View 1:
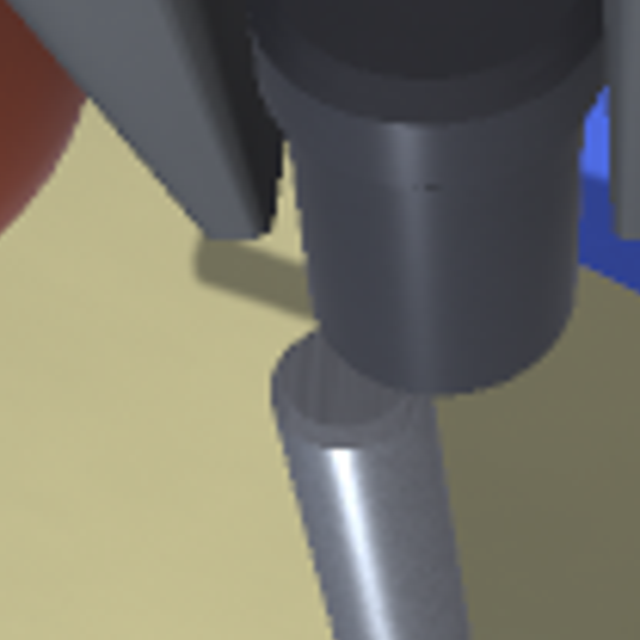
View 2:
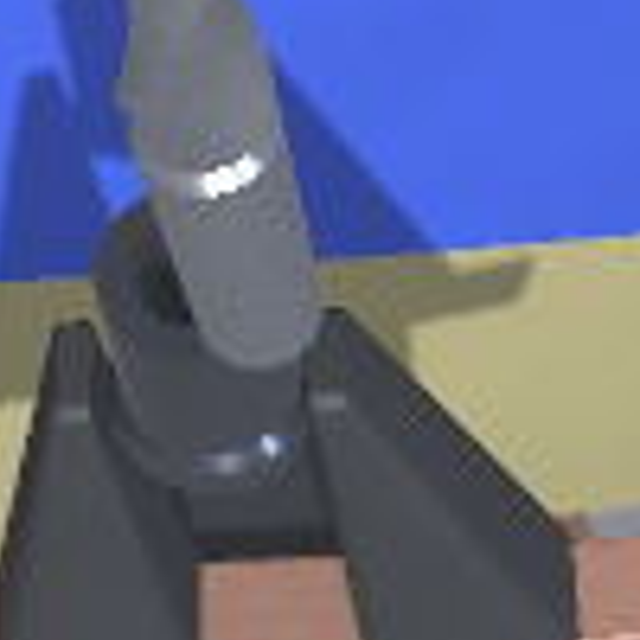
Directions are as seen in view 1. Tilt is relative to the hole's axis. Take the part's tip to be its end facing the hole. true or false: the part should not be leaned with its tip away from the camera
true
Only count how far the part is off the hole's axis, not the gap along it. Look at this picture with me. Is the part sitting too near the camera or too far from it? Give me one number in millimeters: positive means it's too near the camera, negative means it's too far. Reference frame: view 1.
+6 mm
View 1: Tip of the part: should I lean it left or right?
Right.
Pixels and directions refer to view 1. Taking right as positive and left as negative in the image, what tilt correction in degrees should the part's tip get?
3°
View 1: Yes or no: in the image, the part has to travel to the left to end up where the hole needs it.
No
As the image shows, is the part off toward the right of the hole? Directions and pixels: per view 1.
No
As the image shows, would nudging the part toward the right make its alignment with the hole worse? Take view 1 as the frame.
No
